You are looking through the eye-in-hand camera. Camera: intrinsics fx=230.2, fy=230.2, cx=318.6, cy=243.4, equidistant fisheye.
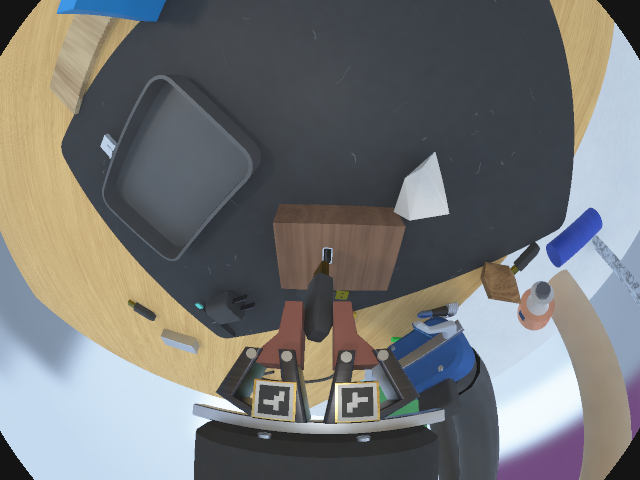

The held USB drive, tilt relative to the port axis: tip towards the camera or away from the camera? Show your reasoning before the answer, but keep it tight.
If it were straight, the held USB drive would be seen about 43° from end-on
It's seen about 41° from end-on
Its tail end leans 43 - 41 = 2° towards the camera, so its tip points away from the camera
Answer: Away
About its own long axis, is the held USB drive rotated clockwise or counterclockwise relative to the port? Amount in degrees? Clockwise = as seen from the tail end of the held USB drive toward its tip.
26 degrees clockwise
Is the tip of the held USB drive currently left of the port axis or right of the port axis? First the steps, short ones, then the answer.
Tip at (321, 268), port at (327, 255)
Gap along the axis ≈ 18.7 mm
Pushed straight in, it lands at (321, 248)
Its miss has a component of 5.9 px left
Scale that way ≈ 1.51 px/mm
Offset = 5.9 / 1.51 = 3.9 mm
Answer: Left
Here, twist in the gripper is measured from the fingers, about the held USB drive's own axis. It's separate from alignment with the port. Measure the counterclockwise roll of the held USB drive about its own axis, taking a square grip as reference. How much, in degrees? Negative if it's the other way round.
-29
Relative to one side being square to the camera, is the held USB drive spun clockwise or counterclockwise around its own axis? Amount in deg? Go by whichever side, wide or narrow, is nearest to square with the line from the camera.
25 degrees clockwise
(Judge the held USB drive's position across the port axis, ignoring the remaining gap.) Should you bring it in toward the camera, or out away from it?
Out away from it
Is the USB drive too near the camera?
Yes
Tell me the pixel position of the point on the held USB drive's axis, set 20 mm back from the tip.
(319, 292)
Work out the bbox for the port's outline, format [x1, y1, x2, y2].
[323, 248, 331, 262]
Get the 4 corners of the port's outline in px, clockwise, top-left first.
(324, 248), (331, 248), (330, 262), (323, 262)
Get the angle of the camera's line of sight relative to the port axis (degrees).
40
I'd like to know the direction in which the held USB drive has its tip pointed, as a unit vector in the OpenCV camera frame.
[0.04, -0.57, 0.82]
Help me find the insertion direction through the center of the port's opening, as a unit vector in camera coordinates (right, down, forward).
[0.02, -0.60, 0.80]
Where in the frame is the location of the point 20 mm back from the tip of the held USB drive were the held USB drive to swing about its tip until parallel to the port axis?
(320, 293)
